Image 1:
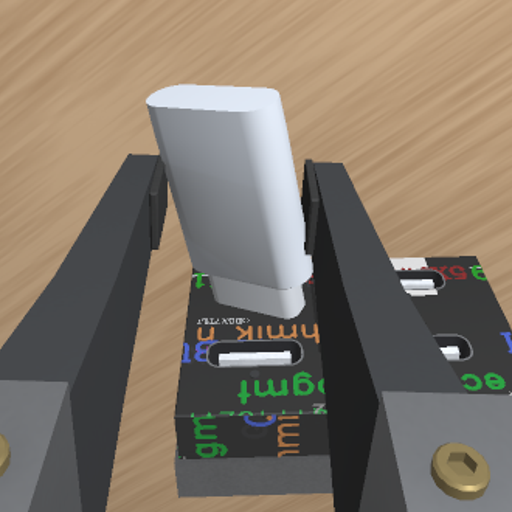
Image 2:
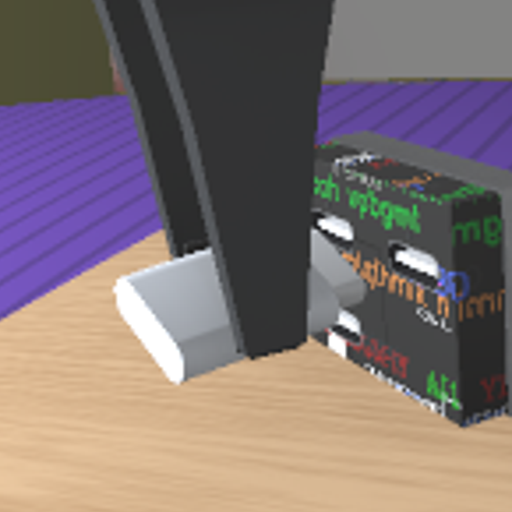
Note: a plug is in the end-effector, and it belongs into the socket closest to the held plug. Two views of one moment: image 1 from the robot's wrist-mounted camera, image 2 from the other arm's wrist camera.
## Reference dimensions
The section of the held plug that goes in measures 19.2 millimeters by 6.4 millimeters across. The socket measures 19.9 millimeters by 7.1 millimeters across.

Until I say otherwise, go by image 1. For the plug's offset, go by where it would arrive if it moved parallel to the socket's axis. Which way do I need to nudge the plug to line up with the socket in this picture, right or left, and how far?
Left, 1 mm

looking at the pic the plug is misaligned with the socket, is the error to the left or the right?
to the right

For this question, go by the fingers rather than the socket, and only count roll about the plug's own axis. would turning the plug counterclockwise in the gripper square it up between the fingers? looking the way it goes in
yes

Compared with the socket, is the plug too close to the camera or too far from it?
Too close

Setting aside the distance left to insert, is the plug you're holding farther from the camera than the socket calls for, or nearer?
Nearer

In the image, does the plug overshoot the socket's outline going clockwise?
Yes.

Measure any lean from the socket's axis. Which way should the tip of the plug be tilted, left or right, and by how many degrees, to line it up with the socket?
Left, 9 degrees

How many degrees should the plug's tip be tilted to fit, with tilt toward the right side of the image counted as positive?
-9°
